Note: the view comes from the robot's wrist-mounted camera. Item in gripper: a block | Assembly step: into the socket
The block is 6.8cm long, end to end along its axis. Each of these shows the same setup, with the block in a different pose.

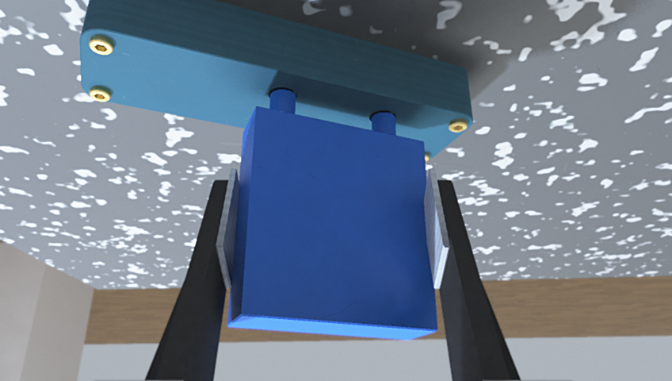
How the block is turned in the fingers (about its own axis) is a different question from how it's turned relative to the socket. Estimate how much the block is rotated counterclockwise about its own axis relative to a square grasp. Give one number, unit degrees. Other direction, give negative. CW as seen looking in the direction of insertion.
-22
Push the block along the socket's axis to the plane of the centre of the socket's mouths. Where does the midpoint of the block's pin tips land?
(334, 106)
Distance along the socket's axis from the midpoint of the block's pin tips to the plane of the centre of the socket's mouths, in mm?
0.2 mm

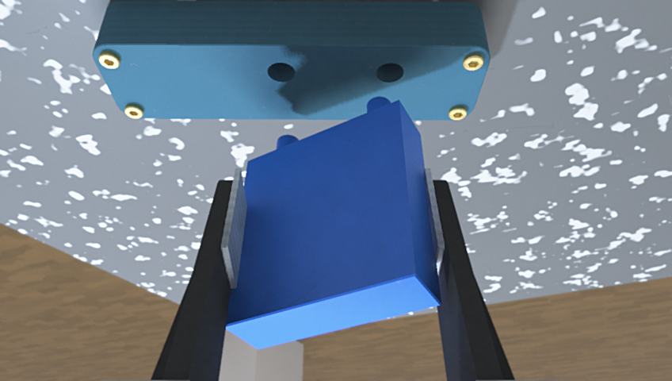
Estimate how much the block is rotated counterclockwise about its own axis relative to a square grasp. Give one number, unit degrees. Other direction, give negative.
30
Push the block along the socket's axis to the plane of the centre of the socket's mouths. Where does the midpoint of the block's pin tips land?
(332, 102)
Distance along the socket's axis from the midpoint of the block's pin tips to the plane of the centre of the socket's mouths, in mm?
9.0 mm

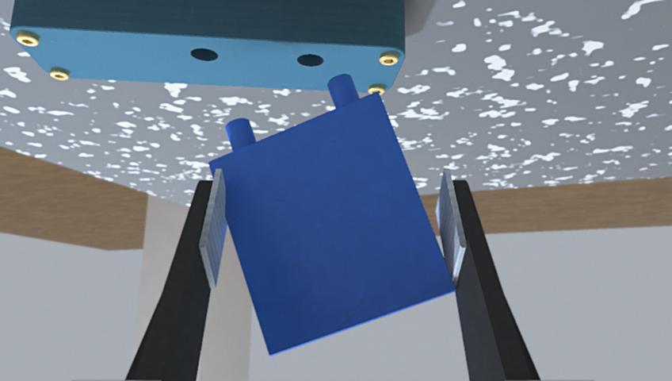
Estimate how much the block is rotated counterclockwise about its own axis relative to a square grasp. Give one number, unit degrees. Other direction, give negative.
13
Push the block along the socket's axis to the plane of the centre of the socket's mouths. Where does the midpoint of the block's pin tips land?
(288, 48)
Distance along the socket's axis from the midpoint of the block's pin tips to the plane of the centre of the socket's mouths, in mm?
17.5 mm

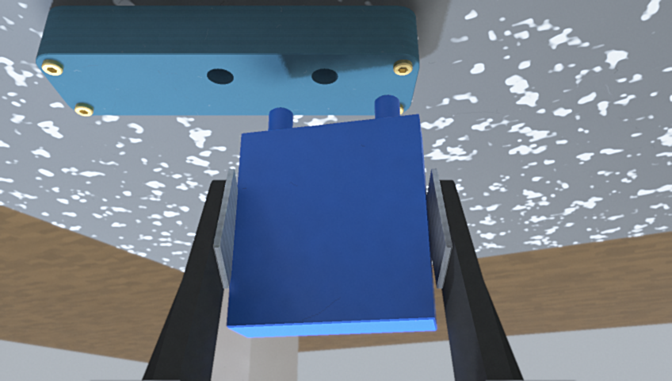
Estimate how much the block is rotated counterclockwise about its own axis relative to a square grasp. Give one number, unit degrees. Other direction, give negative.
12
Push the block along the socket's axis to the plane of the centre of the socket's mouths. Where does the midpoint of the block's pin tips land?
(333, 75)
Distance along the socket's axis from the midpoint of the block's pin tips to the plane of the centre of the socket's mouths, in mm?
11.9 mm

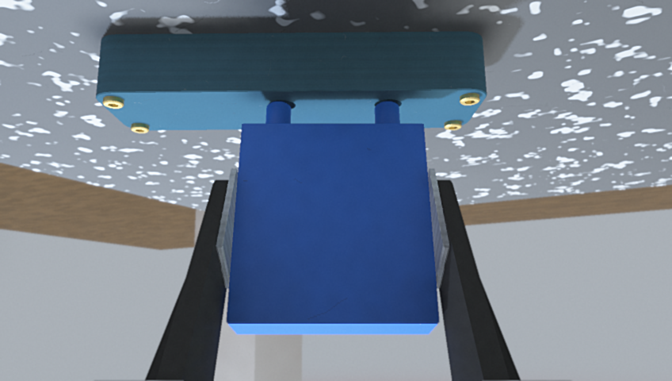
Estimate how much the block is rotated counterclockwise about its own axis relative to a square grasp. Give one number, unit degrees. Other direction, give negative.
0
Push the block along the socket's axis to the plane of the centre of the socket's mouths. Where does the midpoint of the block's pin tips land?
(332, 101)
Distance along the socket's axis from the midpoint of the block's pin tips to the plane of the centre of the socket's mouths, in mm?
1.8 mm

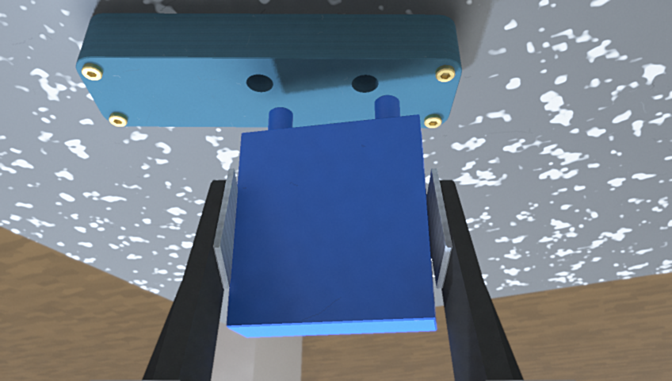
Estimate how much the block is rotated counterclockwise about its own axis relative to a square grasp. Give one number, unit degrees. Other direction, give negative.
11
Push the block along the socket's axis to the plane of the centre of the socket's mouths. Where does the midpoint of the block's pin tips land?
(333, 84)
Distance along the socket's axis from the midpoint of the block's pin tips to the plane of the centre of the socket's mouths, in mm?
9.0 mm

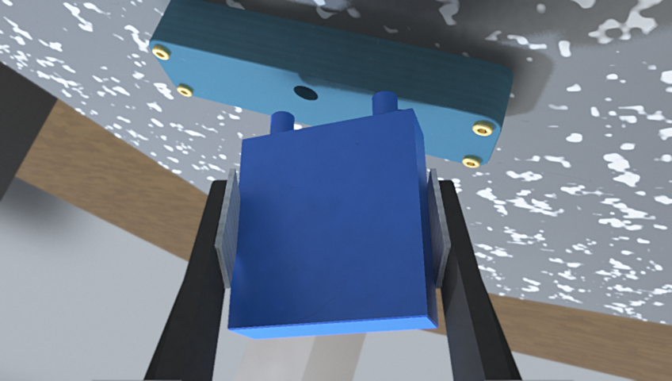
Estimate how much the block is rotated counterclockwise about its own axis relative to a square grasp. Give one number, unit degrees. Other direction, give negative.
19
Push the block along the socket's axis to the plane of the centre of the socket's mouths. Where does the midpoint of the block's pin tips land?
(338, 89)
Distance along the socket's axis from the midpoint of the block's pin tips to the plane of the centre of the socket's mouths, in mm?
6.5 mm
